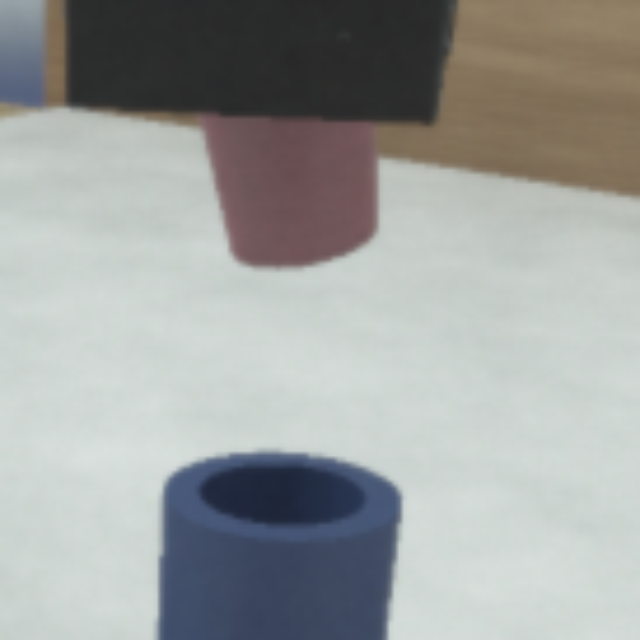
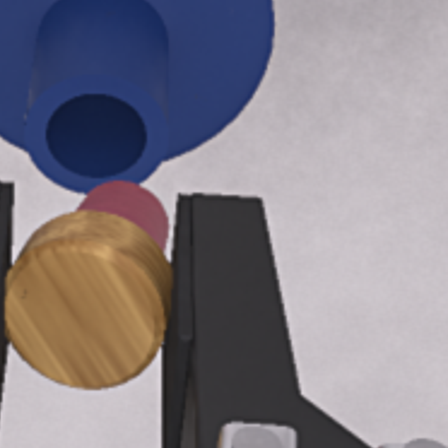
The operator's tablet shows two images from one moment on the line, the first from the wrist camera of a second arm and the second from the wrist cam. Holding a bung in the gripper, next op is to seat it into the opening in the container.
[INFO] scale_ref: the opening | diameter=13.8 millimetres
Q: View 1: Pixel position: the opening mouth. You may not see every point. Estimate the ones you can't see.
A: [282, 493]
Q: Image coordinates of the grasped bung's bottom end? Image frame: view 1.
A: [303, 236]
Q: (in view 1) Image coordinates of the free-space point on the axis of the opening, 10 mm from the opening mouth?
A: [291, 374]
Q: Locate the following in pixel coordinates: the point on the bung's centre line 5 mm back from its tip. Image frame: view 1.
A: [295, 173]
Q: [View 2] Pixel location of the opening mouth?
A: [96, 136]
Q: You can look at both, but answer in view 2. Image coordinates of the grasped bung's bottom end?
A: [123, 223]
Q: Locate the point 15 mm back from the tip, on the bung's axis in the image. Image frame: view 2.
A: [98, 278]
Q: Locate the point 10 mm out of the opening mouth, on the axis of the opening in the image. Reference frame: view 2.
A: [93, 178]
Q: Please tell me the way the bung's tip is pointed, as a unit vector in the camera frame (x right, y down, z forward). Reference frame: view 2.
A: [0.24, -0.35, 0.90]
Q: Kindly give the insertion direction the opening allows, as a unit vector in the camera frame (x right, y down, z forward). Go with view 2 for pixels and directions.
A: [0.07, -0.53, 0.84]
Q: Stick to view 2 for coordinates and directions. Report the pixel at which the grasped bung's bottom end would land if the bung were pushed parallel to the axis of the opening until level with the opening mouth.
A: [126, 137]
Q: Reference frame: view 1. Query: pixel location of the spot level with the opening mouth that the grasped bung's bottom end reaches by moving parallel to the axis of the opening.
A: [284, 475]
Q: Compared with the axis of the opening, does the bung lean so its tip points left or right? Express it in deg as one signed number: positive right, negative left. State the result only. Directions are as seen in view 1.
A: +11
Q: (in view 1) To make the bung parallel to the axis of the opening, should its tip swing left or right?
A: Left
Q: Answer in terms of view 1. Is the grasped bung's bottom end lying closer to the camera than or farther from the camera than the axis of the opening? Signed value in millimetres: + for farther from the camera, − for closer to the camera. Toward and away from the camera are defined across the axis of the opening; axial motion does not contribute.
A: +4.1
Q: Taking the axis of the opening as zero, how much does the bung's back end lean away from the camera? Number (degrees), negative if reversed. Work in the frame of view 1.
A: -10
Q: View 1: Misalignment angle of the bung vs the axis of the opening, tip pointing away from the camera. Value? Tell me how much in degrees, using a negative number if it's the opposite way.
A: +10
